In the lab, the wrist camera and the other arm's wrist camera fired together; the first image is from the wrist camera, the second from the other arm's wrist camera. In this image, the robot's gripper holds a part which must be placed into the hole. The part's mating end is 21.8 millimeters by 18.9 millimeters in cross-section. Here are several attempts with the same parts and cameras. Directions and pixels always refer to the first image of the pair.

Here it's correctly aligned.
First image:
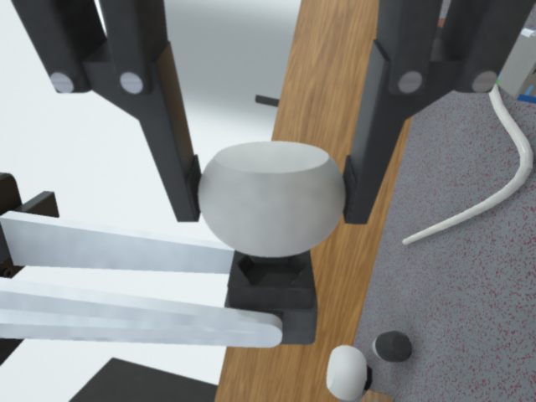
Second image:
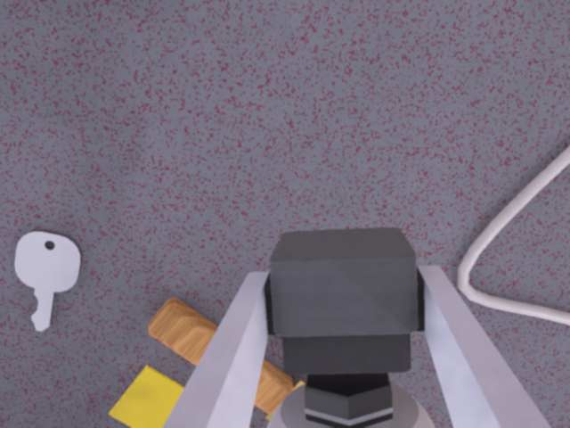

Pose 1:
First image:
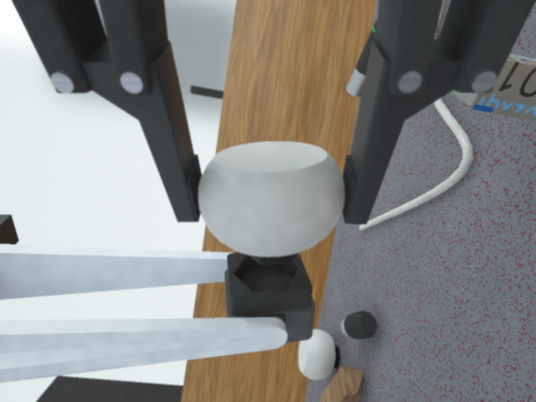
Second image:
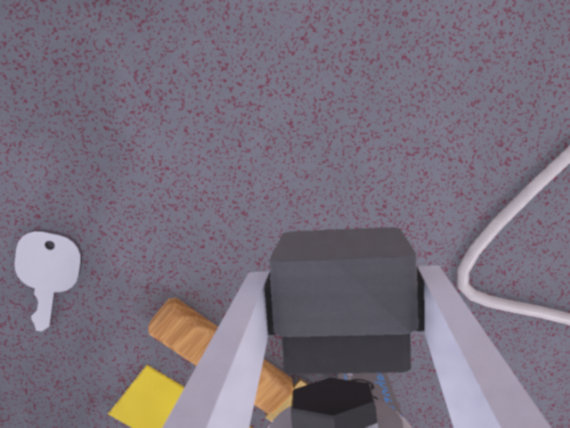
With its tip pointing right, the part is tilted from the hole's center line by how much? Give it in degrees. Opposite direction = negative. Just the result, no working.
2
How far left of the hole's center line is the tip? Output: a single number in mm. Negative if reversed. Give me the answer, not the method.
-2
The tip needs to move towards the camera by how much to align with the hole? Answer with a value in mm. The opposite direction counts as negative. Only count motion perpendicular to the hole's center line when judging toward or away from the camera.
-3
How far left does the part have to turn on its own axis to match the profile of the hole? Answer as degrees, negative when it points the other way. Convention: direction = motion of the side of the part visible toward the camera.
-3
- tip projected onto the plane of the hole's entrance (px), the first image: x=273, y=275
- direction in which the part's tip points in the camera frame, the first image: [0.03, 0.90, 0.42]
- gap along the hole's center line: 12 mm

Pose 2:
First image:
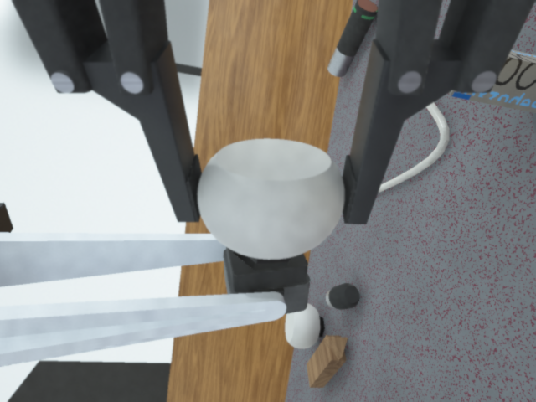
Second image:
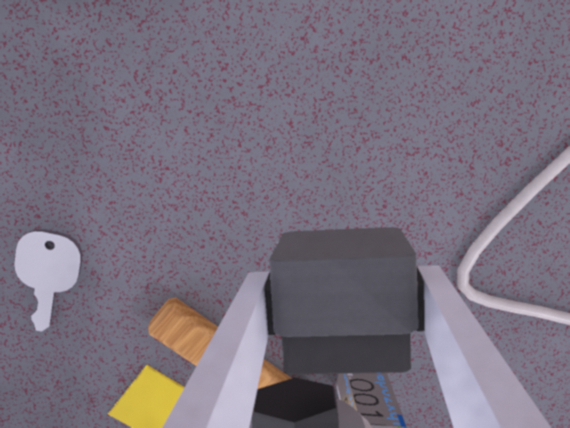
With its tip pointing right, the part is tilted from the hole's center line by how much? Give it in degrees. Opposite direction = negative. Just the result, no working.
-2
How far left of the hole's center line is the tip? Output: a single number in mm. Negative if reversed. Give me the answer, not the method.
-1
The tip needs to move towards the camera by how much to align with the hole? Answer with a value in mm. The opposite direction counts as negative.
-12
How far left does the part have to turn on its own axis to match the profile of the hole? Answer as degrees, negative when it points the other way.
-3
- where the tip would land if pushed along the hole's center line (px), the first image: x=267, y=269
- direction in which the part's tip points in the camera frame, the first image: [-0.05, 0.86, 0.51]
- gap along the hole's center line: 11 mm
